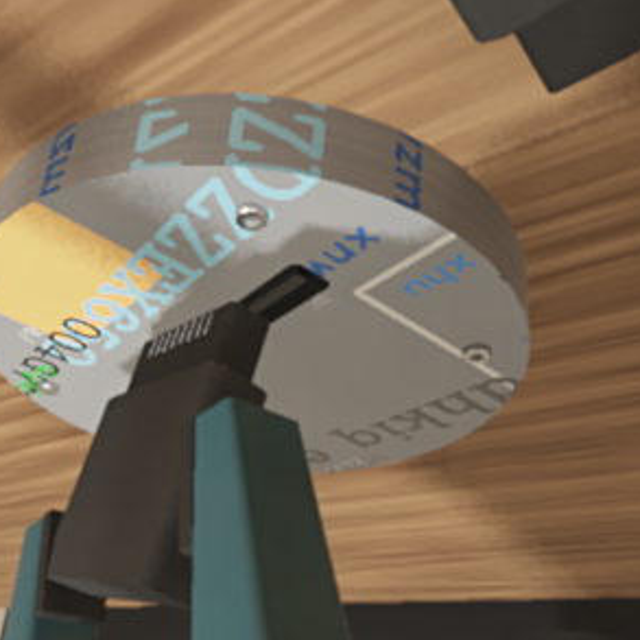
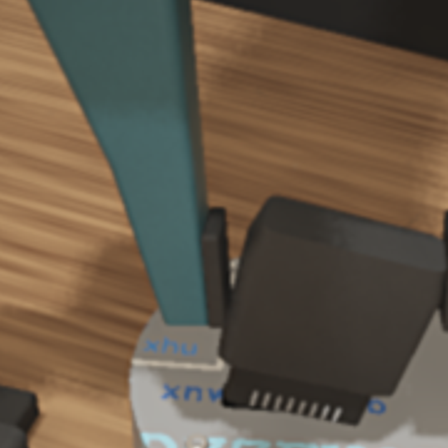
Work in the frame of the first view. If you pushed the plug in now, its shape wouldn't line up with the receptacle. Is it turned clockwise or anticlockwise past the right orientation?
It's turned clockwise past it.
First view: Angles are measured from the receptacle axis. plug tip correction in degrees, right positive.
-10
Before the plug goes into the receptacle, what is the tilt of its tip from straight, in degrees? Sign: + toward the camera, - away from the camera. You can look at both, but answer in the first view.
+4°
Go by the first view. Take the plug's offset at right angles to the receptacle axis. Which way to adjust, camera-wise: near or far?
Far.
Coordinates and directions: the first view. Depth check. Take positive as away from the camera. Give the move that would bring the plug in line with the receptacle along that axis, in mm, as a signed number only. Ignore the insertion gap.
+4
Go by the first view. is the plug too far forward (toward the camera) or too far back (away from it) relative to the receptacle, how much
too far forward, 4 mm
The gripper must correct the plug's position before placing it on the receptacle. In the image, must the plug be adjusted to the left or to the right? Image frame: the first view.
To the right
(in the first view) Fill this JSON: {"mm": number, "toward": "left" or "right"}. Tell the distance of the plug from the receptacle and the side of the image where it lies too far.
{"mm": 8, "toward": "left"}
